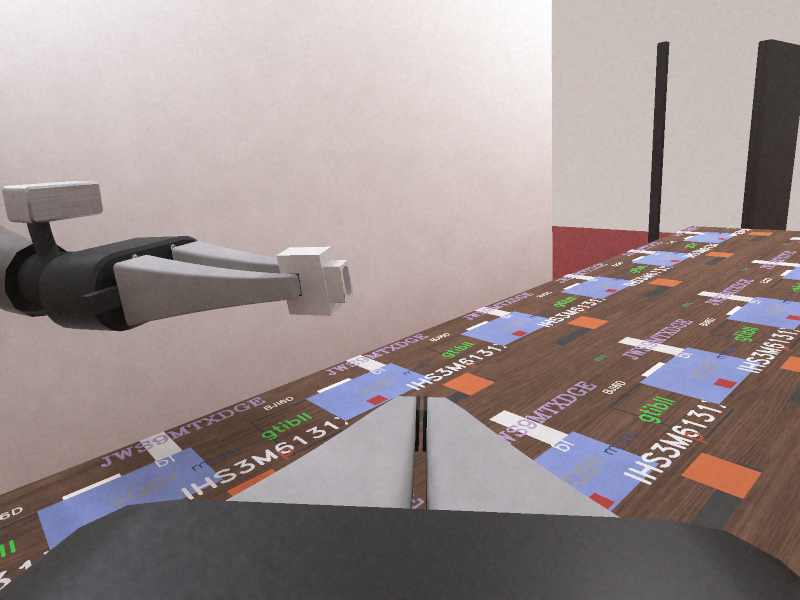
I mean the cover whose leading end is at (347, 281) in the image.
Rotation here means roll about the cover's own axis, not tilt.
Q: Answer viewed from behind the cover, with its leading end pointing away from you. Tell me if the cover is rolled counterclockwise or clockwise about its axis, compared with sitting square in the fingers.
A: Clockwise
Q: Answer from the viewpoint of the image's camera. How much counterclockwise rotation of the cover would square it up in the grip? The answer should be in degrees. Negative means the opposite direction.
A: -6.5
